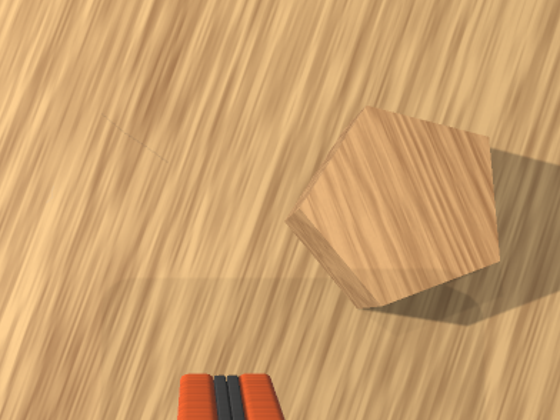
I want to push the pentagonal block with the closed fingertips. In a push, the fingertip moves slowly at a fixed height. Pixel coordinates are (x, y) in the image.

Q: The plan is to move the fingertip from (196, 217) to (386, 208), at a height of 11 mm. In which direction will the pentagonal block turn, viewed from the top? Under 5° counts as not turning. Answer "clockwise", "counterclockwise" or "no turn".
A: no turn
